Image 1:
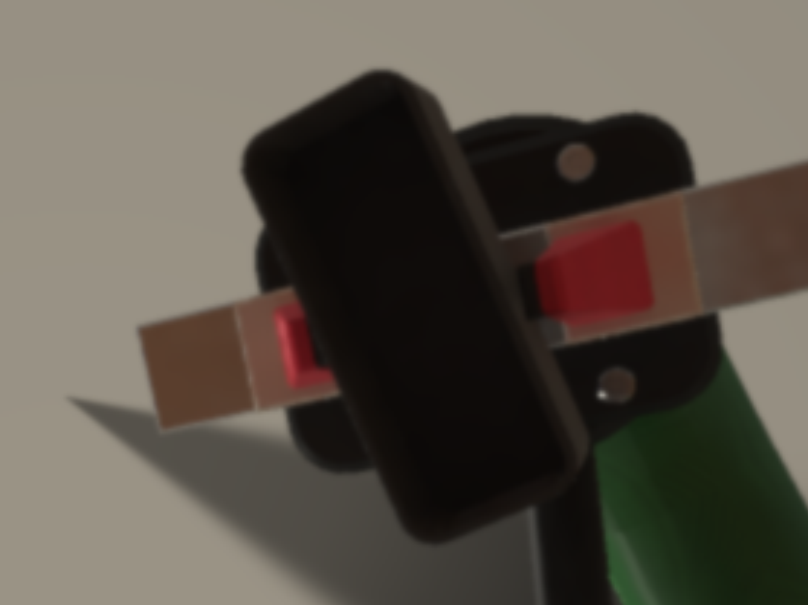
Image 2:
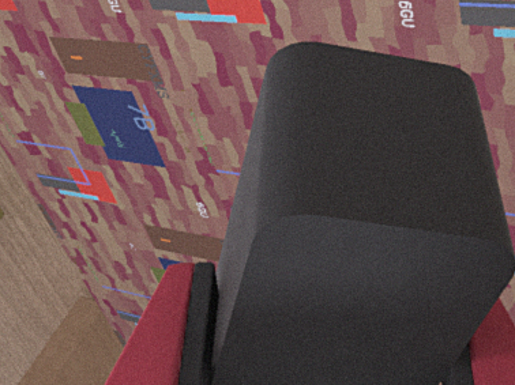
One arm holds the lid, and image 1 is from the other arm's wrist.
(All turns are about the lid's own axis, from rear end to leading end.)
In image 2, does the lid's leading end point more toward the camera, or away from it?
away

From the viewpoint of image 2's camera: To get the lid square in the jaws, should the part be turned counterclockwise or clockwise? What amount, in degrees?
counterclockwise, 12.9 degrees

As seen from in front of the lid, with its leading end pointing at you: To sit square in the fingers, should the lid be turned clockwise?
yes
